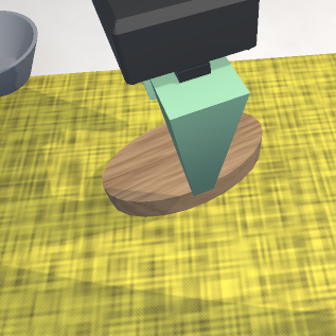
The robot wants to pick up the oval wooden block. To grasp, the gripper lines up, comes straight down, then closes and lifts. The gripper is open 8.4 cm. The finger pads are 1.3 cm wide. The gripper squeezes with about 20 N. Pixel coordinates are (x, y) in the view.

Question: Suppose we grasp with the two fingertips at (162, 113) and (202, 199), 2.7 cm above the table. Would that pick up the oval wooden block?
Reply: No.
